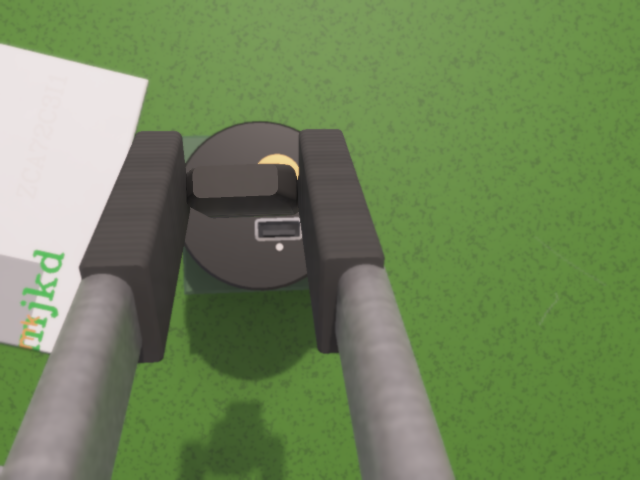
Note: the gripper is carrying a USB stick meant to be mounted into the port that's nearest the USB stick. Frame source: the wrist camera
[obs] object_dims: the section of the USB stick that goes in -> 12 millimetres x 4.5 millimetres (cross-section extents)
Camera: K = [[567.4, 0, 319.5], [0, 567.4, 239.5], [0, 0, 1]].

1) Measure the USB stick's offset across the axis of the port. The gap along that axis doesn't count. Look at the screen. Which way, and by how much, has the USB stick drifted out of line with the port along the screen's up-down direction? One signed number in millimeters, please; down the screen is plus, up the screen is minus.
-1.0 mm
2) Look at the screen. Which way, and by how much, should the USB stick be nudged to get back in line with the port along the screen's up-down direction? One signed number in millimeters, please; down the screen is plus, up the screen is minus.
+1.0 mm
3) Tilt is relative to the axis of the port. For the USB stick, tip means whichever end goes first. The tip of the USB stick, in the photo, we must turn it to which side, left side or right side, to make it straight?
left
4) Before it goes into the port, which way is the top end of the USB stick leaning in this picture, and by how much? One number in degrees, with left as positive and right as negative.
5.1°
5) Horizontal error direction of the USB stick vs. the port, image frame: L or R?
L
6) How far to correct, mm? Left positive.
-4.4 mm
